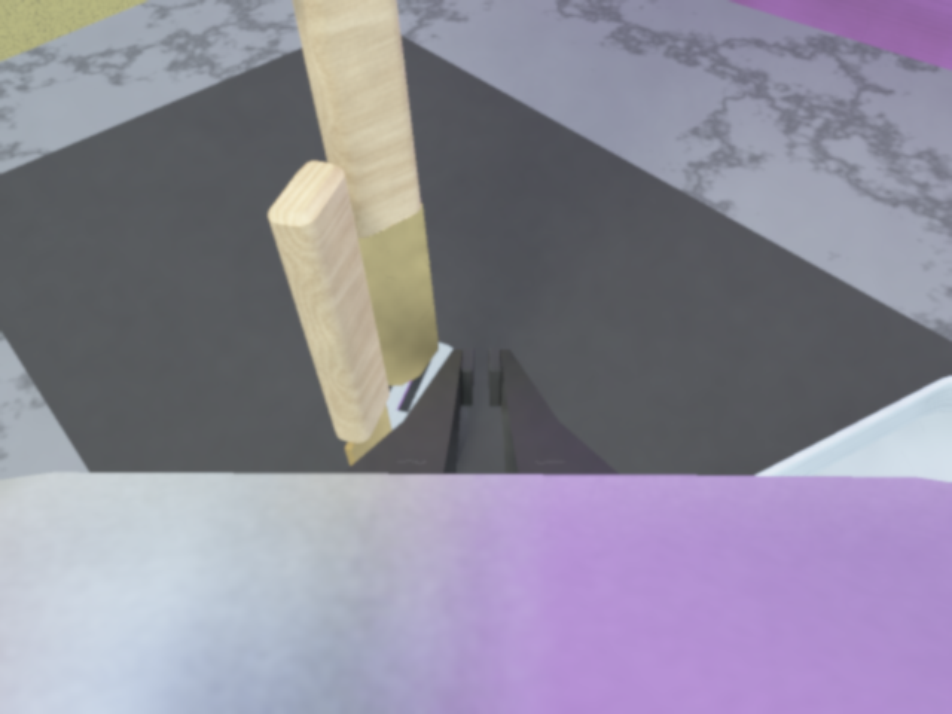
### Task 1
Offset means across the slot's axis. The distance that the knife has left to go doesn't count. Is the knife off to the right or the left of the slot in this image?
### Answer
The left
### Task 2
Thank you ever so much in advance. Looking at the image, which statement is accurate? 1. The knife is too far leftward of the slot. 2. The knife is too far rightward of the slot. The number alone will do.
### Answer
1
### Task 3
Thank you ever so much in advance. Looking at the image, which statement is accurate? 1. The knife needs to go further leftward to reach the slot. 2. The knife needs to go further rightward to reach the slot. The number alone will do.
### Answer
2
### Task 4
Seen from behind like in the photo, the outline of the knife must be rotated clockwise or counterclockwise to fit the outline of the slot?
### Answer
counterclockwise
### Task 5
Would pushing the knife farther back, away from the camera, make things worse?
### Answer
No
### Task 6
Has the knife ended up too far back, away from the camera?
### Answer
No
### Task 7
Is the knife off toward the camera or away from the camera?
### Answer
toward the camera
